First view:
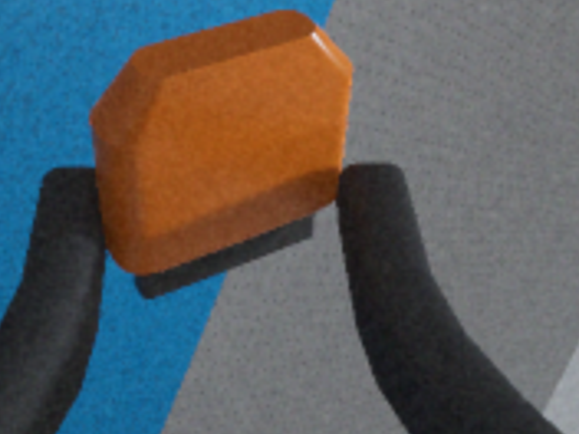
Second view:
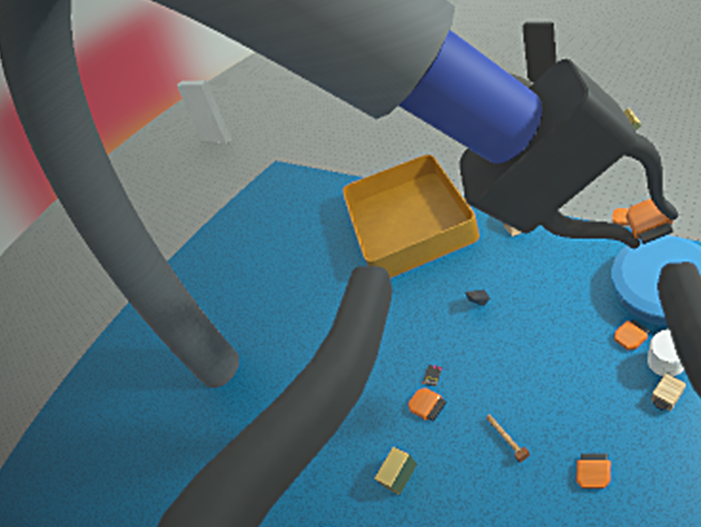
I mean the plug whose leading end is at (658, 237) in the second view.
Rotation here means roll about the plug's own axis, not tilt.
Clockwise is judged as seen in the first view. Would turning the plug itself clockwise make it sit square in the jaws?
yes
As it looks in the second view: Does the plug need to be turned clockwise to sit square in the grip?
no
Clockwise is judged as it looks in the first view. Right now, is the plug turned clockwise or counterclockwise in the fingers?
counterclockwise
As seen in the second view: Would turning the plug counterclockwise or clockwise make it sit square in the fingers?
counterclockwise
